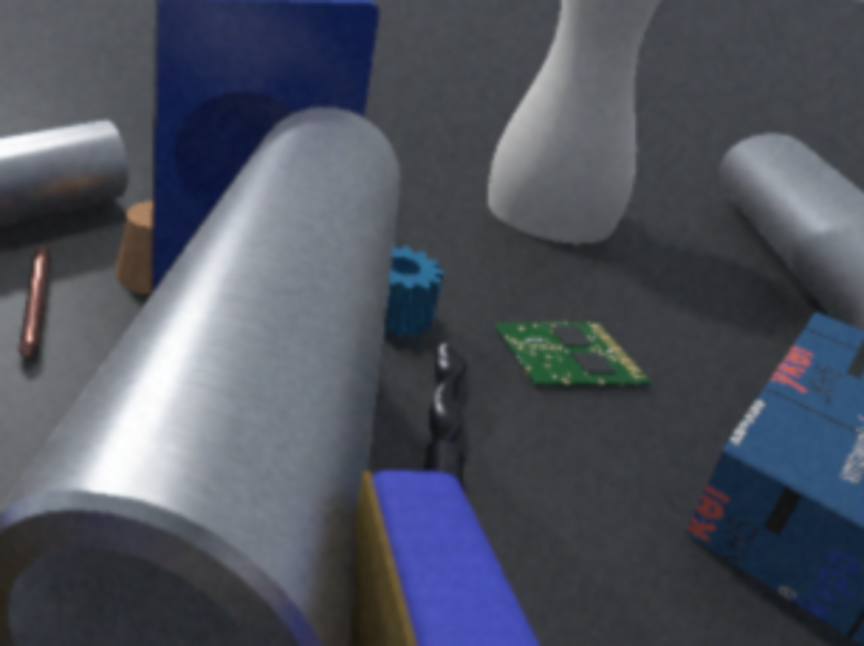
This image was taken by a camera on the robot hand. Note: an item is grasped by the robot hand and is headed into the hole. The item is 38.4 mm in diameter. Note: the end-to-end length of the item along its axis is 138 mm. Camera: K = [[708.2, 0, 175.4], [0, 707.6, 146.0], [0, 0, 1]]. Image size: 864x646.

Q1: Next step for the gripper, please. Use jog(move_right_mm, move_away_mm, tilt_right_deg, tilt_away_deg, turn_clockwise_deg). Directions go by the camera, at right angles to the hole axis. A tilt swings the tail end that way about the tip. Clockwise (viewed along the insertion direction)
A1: jog(-22.0, 0.4, 15, 10, 0)
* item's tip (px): [325, 176]
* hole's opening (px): [241, 155]
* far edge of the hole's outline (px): [256, 212]
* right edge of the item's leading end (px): [398, 165]
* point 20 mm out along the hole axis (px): [245, 184]
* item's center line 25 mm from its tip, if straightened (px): [343, 223]
